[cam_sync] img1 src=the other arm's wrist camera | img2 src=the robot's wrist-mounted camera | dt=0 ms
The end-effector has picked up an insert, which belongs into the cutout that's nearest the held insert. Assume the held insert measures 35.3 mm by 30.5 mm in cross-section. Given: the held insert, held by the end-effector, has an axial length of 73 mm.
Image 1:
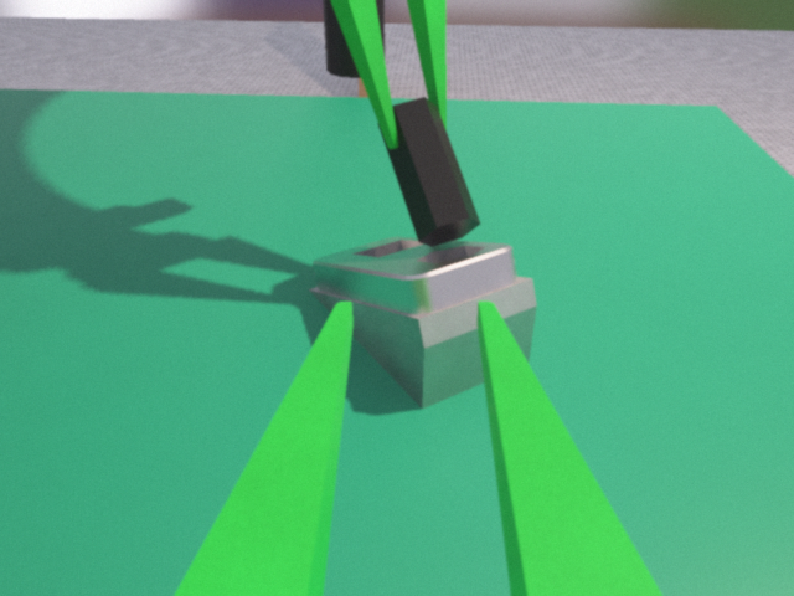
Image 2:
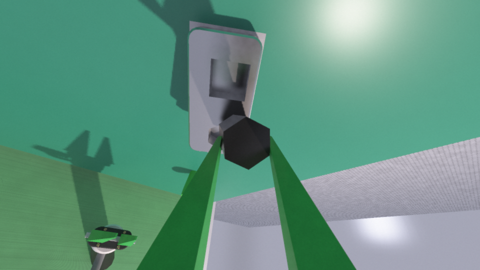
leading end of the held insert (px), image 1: (450, 233)
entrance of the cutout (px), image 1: (450, 254)
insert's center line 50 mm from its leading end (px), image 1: (420, 151)
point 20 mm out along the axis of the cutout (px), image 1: (443, 215)
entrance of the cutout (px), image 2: (222, 137)
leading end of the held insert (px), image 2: (234, 131)
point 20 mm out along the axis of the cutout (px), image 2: (220, 148)
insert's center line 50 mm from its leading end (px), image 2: (241, 138)
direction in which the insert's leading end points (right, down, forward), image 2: [-0.15, -0.12, 0.98]
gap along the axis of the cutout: 7.8 mm
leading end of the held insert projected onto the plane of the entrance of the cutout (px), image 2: (234, 127)
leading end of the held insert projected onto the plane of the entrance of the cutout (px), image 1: (452, 247)
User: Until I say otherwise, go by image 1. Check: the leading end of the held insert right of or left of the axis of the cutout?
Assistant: right
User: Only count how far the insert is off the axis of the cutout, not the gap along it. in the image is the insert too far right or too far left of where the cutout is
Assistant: too far right
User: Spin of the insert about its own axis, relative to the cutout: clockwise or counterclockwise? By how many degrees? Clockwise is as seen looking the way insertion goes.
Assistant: counterclockwise, 9°
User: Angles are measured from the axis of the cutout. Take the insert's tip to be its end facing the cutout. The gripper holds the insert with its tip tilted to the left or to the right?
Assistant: The tip is tilted to the right.
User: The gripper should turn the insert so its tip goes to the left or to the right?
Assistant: So the tip goes to the left.
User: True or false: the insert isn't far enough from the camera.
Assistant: False
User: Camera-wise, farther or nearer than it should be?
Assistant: Farther
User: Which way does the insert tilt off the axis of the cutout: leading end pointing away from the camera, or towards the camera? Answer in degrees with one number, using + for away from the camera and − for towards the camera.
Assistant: -26
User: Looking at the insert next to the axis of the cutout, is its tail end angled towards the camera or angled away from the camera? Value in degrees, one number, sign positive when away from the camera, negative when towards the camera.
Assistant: 26
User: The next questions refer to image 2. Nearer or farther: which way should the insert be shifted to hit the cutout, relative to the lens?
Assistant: Farther
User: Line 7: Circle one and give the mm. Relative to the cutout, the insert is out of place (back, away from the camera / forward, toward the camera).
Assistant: Forward, toward the camera, 14.7 mm
